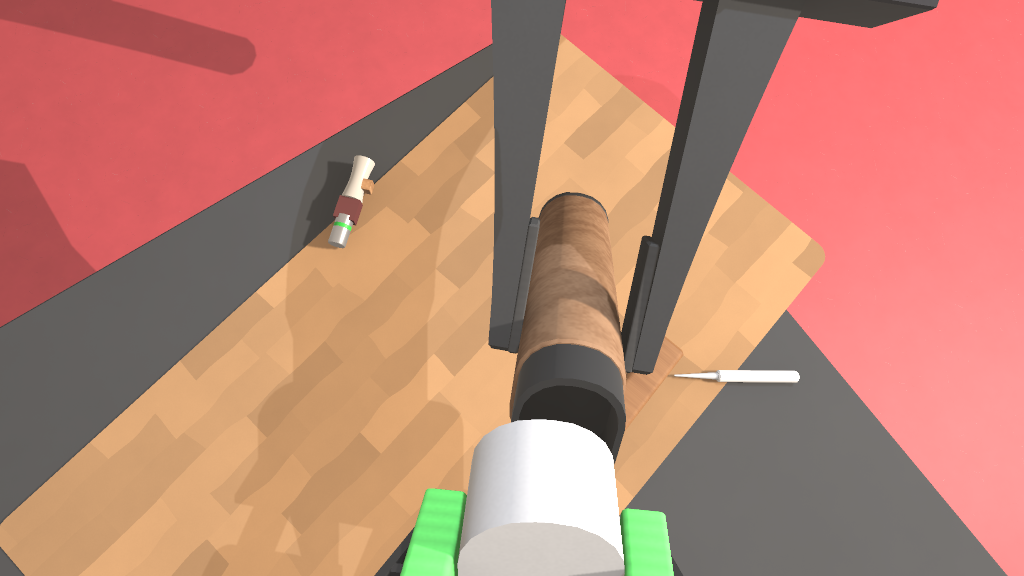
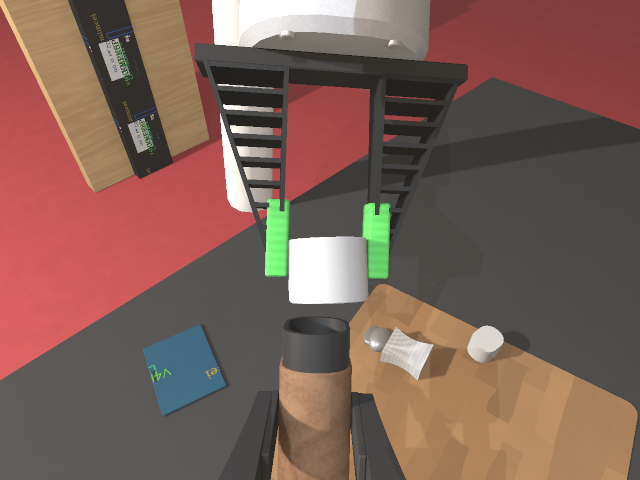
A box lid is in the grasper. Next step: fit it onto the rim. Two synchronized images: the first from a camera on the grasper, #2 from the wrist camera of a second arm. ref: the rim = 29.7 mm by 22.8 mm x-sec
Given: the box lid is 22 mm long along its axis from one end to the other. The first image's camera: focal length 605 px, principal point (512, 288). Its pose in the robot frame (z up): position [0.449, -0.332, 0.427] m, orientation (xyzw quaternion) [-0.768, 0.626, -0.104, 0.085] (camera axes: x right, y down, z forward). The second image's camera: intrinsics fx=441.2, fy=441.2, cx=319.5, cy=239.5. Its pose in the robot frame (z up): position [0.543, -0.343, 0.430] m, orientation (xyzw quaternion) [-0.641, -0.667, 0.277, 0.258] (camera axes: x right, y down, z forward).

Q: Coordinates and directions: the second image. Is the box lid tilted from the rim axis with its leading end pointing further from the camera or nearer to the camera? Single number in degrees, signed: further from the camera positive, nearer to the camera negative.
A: -5.4
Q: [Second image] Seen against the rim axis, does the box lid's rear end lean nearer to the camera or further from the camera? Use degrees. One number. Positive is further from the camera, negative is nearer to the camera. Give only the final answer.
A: 5.4
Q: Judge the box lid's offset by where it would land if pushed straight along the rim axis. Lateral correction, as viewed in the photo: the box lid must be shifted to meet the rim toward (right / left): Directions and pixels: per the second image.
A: Left
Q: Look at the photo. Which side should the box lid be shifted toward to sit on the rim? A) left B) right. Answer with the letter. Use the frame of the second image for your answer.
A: A
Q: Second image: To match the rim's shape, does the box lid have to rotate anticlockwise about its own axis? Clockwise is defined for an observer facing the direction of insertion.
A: No
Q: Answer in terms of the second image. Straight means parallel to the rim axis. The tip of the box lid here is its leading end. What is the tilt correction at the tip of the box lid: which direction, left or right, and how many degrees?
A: Left, 3.2°
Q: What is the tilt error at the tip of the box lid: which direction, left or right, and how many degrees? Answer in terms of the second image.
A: Right, 3.2°
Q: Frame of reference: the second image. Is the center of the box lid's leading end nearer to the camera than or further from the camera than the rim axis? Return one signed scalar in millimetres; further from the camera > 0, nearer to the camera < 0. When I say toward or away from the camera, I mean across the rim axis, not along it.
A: 5
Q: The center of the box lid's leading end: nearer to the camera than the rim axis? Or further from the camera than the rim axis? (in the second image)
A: Further
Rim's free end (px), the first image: (565, 437)
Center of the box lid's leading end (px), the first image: (541, 480)
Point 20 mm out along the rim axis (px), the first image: (562, 514)
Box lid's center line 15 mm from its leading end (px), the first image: (540, 549)
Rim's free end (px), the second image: (316, 324)
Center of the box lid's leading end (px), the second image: (327, 300)
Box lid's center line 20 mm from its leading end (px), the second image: (325, 244)
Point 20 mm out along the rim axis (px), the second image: (318, 267)
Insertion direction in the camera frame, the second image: [-0.02, 1.00, 0.03]
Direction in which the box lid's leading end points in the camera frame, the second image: [0.03, 1.00, -0.07]
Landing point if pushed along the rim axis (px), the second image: (327, 322)
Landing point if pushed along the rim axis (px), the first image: (543, 451)
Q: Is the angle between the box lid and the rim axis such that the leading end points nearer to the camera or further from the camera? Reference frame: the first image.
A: Nearer
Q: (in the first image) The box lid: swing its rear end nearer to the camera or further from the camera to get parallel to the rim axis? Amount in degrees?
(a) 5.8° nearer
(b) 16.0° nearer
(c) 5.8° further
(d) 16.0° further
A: a
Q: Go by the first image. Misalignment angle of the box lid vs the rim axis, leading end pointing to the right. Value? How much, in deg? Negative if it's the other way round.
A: -2.4
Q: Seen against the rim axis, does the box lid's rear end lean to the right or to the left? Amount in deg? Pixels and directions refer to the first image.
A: Right, 2.4°
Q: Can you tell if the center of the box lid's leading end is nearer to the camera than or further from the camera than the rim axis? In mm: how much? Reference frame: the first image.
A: Further, 4 mm
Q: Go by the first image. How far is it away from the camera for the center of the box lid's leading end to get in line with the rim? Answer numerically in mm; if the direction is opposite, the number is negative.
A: -4
